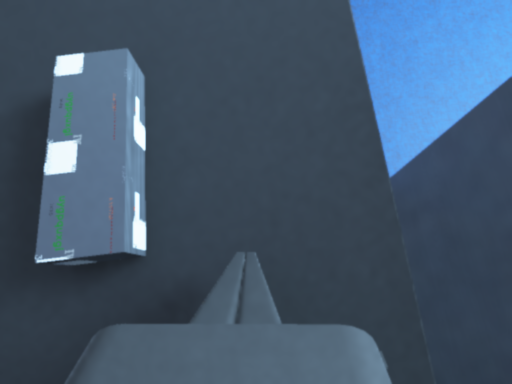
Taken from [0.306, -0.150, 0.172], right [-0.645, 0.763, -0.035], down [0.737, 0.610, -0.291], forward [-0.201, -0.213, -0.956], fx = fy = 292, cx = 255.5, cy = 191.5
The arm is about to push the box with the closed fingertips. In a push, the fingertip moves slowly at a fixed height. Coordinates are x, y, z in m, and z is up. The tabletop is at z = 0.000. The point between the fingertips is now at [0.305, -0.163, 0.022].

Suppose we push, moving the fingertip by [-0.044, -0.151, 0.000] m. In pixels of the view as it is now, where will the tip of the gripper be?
[112, 52]

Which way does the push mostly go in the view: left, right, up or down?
up

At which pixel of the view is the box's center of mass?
[99, 153]

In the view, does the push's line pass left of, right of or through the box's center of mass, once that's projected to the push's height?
Right of it

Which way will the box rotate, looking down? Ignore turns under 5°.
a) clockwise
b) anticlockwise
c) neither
b

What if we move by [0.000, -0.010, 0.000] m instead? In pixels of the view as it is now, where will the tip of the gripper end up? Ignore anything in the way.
[231, 248]

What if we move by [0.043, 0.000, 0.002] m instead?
[186, 334]

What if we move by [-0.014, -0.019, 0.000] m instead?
[236, 216]
